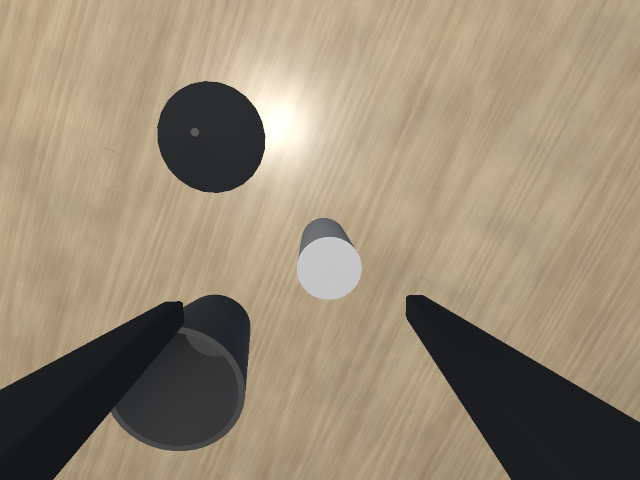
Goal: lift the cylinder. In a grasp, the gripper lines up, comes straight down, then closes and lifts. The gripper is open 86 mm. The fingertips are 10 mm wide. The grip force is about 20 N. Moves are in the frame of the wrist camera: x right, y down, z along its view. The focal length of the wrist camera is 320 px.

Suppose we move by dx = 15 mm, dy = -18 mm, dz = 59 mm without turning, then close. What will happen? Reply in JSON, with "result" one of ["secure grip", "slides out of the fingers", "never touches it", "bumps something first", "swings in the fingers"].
{"result": "secure grip"}

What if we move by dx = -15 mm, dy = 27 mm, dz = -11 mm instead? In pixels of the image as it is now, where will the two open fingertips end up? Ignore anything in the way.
[127, 396] and [372, 388]

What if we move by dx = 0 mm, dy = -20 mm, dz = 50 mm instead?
[223, 253] and [381, 249]
